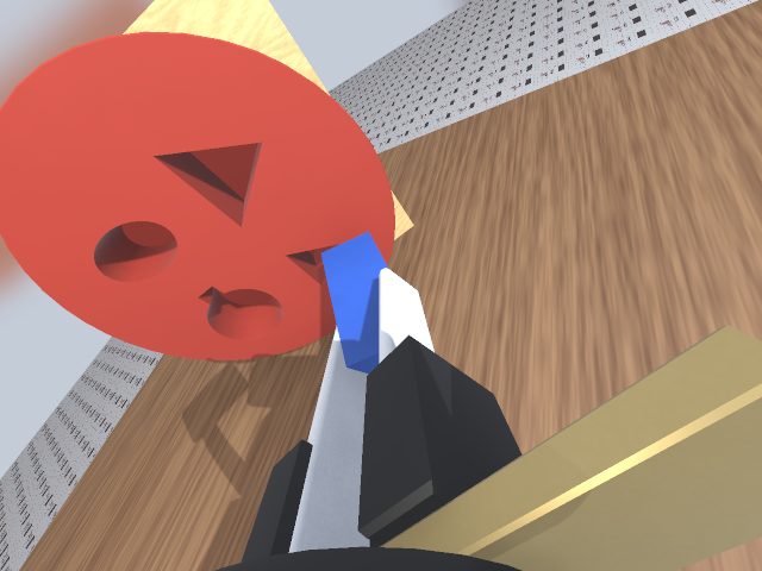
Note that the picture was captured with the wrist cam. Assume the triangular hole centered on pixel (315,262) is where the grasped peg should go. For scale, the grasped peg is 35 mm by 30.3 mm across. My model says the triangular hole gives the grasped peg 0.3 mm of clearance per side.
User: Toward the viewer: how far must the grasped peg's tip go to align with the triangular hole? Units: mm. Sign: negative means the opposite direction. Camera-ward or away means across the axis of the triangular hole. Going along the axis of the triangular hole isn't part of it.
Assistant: 0

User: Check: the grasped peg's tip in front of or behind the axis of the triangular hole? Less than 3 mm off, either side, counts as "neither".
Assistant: neither

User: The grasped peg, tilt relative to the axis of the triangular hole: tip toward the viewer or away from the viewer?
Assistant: away

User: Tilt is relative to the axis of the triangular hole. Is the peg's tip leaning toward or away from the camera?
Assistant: It's leaning away from the camera.

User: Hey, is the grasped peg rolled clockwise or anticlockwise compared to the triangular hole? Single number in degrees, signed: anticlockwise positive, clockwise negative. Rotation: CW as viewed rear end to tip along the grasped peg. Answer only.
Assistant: 15.8

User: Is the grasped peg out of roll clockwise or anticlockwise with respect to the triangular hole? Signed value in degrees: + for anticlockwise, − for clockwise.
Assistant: 15.8
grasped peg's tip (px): (350, 253)
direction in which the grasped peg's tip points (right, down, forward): [-0.27, -0.59, 0.76]
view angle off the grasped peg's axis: 32.0°
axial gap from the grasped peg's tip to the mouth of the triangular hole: 4 mm
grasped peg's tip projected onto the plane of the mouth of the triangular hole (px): (349, 250)
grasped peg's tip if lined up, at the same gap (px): (316, 265)
